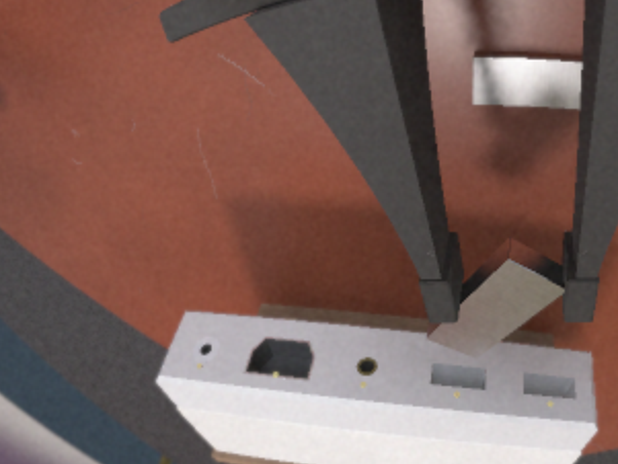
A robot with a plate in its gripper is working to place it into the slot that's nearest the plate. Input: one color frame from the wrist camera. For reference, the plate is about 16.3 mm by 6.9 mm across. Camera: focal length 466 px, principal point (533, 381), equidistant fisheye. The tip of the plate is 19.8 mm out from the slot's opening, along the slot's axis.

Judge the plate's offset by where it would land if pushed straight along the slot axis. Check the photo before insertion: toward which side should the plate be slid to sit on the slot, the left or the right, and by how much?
The right, 3 mm
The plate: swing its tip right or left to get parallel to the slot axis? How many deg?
right, 25°
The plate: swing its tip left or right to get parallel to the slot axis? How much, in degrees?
right, 25°
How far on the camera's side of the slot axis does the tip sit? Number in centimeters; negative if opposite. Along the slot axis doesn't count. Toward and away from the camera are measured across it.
0.0
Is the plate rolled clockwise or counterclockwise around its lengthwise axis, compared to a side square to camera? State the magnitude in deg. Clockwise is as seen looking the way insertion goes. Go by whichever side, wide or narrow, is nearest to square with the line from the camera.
counterclockwise, 33°
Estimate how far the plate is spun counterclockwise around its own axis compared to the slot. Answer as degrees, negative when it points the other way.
0
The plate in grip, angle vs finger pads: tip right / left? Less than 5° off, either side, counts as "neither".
left
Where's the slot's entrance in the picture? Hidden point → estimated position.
(458, 376)
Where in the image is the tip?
(453, 339)
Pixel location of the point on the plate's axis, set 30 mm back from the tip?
(515, 283)
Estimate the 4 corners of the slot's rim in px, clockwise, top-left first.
(432, 362), (486, 368), (485, 389), (430, 384)
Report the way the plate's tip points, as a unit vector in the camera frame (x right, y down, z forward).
[-0.61, 0.36, 0.71]
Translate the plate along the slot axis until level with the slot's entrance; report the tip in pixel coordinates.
(449, 374)
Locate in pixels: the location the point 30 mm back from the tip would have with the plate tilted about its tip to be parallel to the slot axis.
(462, 264)
